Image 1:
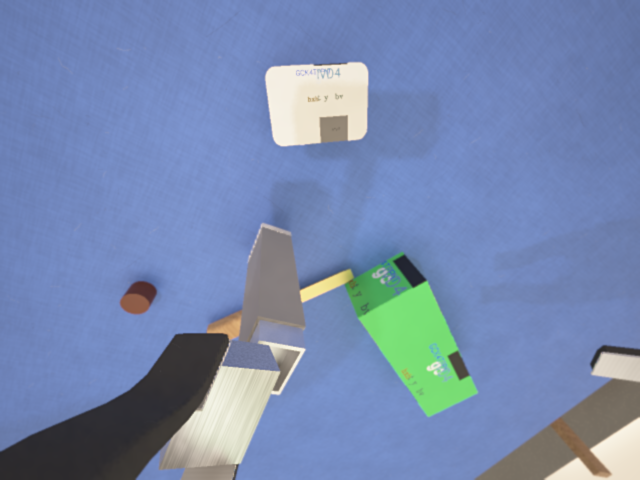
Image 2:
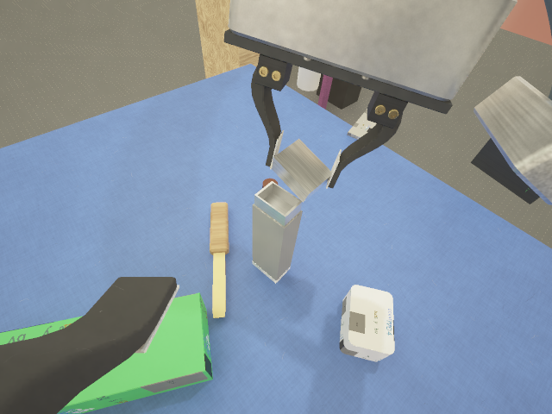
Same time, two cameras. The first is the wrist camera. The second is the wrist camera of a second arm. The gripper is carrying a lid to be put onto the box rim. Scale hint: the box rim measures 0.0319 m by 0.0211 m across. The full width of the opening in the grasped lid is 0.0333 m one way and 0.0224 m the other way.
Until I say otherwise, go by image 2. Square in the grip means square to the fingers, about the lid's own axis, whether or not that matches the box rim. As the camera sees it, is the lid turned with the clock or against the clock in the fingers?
with
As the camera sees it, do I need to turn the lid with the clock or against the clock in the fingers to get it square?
against
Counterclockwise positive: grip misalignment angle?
-28°
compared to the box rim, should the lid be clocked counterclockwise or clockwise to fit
counterclockwise
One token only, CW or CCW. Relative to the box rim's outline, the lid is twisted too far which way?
CW
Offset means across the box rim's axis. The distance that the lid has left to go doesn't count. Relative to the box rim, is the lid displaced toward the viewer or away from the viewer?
Away from the viewer
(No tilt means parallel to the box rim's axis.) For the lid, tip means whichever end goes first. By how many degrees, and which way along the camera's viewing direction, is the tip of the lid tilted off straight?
17° away from the camera
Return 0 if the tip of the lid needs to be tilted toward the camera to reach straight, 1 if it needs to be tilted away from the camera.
0
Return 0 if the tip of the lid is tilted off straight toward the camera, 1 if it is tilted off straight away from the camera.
1
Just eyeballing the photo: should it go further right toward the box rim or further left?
It should go further left.
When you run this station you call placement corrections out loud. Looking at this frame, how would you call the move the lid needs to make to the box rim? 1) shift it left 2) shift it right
1
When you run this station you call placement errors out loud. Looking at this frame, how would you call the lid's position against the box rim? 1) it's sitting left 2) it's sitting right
2
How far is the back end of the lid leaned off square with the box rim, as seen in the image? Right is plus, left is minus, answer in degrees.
9°
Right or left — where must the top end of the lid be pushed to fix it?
It must be pushed to the left.
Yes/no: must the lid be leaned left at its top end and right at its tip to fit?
yes
